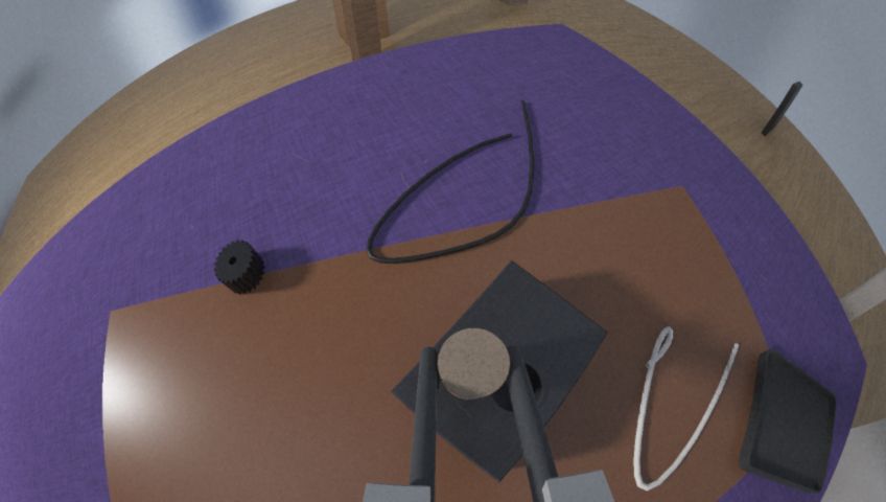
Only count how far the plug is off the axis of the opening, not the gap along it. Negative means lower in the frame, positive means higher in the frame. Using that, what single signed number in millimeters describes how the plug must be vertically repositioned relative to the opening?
-6.4 mm
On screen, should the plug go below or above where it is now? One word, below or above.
below
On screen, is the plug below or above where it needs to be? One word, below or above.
above
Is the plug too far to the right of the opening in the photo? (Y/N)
N
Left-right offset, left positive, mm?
26.9 mm
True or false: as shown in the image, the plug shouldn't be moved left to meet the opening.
True
